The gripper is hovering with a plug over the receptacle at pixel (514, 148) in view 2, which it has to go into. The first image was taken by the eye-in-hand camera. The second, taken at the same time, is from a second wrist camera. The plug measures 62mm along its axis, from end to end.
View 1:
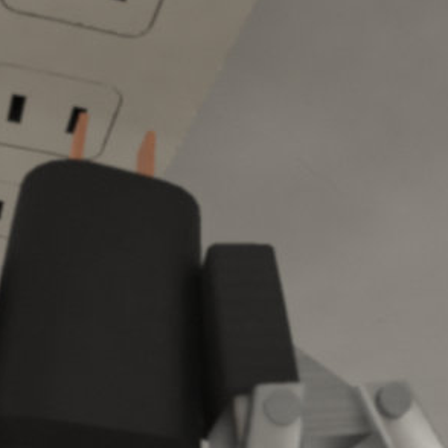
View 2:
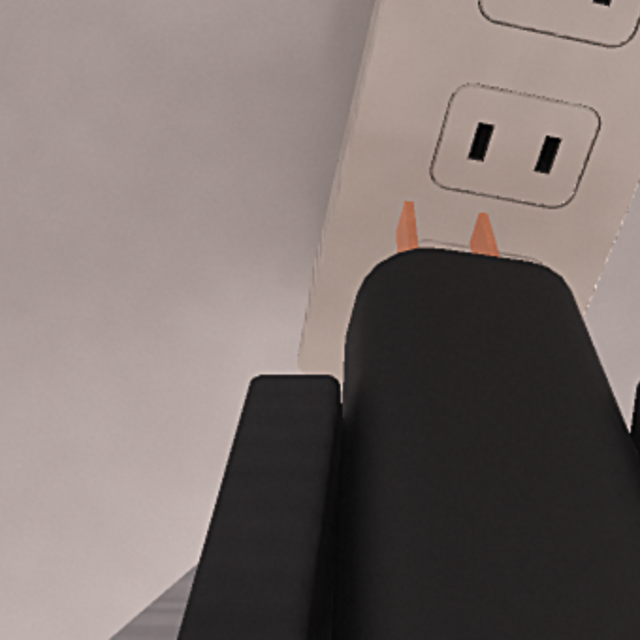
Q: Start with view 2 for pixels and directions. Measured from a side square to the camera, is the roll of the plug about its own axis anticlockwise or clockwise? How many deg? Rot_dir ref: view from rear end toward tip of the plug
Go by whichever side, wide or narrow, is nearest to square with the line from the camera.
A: Clockwise, 22 deg

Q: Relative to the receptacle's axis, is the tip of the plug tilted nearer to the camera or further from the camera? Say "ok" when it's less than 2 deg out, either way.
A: ok

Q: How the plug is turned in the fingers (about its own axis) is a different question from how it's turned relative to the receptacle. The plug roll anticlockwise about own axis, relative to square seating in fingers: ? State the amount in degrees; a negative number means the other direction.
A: -14

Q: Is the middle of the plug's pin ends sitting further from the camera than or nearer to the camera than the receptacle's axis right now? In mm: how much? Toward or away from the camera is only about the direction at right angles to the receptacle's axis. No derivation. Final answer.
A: Further, 3.2 mm

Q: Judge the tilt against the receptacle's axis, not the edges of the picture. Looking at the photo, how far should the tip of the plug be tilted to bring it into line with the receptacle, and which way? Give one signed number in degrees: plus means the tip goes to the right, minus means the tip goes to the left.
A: 3°

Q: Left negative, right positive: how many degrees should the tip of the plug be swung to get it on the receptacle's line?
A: 3°
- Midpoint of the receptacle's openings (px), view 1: [46, 115]
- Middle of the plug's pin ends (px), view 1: [114, 132]
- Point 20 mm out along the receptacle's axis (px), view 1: [36, 186]
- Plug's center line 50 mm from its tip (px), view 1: [88, 389]
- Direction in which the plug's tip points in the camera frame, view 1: [0.06, -0.84, 0.54]
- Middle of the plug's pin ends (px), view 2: [441, 221]
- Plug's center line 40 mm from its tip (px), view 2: [489, 502]
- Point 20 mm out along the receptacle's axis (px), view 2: [539, 229]
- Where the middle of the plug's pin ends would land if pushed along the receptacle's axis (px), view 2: [437, 177]
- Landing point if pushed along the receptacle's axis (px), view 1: [115, 95]
